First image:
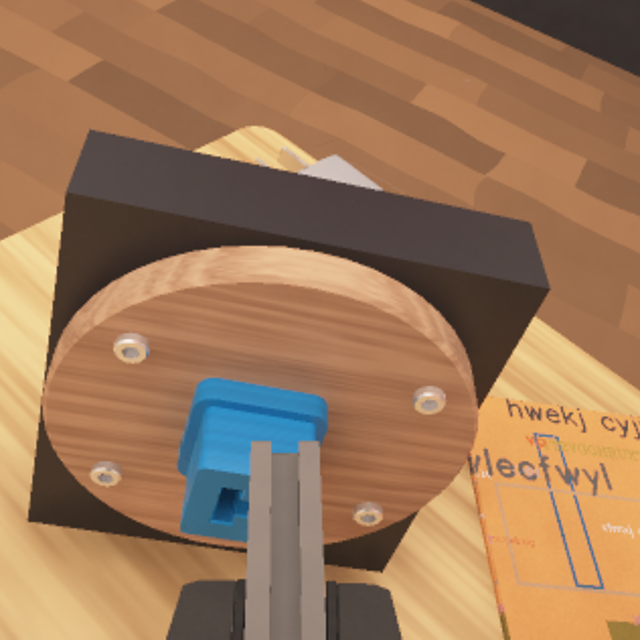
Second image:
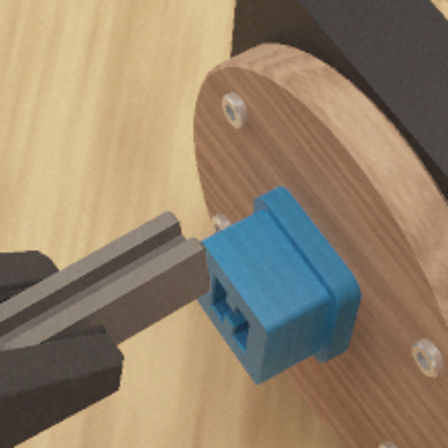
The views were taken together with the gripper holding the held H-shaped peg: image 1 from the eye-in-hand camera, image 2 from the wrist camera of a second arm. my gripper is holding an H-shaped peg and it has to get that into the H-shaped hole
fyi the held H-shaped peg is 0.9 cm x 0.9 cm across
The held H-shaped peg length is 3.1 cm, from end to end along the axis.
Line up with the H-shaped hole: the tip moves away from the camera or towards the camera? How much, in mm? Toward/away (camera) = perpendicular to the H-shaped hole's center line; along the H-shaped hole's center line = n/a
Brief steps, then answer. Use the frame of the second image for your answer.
The second image: tip at [191, 249], H-shaped hole at [229, 314]
The first image: tip at [284, 458], H-shaped hole at [246, 509]
Let g be the gap along the axis, d the offset away from the second image's camera, and s the offset downward in the second image
s ≈ -11.0 mm
In the second image it looks 0.4 mm out along the axis: 0.95 g + 0.3 d + 0.01 s = 0.4
In the first image it looks 4.7 mm across the axis (right is positive): -0.56 d + 0.83 s = 4.7
Solving: g = 8.3 mm, d = -24.7 mm
So: away, 24.7 mm
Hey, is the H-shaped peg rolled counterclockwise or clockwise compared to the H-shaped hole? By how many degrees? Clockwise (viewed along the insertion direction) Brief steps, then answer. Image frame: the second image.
Across its tip, its midline runs from [175, 232] to [207, 266]
Matched to the H-shaped hole, that would run from [175, 228] to [208, 270]
So it's rolled about 13° counterclockwise
So: counterclockwise, 13°
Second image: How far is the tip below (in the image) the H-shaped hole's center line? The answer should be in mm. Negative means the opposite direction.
-11.0
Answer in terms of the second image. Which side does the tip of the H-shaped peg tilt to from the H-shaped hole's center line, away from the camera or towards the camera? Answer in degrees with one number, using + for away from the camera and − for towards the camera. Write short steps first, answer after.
Tip at [191, 249]
20 mm back along its center line: [69, 319]
If it were straight, that would be at [66, 313]
The difference has a component of 0.0 px towards the camera
At about 1.56 px/mm, that's 0.0 / 1.56 = 0.0 mm
Its rear end leans asin(0.0 / 20) = 0° that way
So: 0
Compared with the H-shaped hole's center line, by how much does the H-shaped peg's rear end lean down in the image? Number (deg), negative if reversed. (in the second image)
2
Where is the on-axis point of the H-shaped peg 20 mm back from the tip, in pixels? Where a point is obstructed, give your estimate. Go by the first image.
[284, 610]
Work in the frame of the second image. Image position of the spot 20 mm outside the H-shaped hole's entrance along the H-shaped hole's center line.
[118, 373]
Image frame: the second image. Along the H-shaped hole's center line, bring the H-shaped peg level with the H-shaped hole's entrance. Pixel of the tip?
[240, 223]
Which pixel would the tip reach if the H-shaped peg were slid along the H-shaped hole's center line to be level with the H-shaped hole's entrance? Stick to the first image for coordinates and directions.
[286, 408]
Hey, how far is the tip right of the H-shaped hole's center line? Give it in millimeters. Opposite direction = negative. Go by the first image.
5.3
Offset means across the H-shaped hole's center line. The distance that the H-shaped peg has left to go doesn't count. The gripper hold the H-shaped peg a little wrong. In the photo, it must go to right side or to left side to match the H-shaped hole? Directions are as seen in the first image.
Left side
